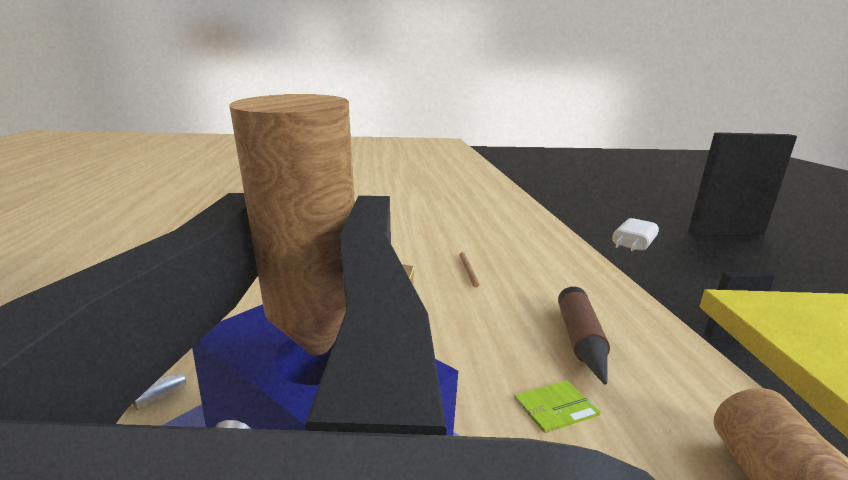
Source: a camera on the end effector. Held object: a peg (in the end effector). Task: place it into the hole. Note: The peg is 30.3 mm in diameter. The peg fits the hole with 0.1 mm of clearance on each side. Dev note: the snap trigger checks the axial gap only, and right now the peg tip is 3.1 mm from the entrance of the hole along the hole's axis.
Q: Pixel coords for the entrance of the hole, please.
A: (318, 355)

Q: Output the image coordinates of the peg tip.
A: (318, 347)

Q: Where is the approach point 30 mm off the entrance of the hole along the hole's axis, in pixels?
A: (314, 276)

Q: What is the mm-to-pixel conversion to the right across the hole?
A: 3.0

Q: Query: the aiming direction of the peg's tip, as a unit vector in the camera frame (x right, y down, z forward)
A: [-0.01, 0.90, 0.43]

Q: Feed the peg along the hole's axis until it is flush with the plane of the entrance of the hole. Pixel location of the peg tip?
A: (318, 355)

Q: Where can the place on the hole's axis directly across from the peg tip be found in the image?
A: (318, 347)

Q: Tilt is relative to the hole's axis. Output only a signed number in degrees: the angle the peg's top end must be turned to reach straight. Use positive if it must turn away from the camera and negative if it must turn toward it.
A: 4

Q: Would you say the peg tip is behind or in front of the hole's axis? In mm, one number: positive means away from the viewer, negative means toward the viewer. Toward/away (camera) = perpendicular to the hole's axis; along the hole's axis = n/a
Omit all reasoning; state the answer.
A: 0.0

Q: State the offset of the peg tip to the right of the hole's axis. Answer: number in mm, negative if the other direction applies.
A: 0.0

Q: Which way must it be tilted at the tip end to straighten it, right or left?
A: left

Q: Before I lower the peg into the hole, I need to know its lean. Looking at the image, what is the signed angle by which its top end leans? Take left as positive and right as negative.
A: 3°
